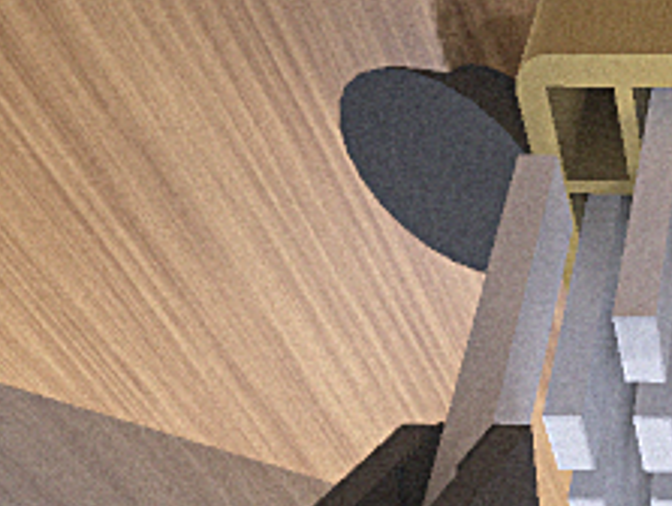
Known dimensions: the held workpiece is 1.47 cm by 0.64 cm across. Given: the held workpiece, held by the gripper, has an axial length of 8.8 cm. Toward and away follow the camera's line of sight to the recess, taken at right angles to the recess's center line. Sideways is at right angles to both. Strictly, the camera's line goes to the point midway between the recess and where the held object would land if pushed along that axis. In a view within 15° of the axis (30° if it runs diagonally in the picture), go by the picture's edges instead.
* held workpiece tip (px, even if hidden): (547, 189)
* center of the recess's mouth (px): (589, 135)
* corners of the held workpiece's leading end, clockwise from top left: (522, 156), (555, 156), (570, 221), (539, 220)
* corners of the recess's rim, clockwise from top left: (545, 86), (614, 87), (630, 181), (566, 180)
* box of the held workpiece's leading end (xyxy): [522, 156, 570, 221]
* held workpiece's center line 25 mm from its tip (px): (521, 293)
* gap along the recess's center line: 19.3 mm
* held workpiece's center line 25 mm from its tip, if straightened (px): (521, 293)
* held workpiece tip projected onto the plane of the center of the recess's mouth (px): (564, 119)

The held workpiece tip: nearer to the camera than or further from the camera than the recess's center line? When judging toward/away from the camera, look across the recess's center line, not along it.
nearer

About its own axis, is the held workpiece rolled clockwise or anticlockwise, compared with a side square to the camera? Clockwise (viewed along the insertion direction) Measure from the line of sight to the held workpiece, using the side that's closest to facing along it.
anticlockwise

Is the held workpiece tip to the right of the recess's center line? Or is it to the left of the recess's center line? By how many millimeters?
4.9 mm left

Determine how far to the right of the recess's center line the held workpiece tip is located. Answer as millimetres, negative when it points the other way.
-4.9

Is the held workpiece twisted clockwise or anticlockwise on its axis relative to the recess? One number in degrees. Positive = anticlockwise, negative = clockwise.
0
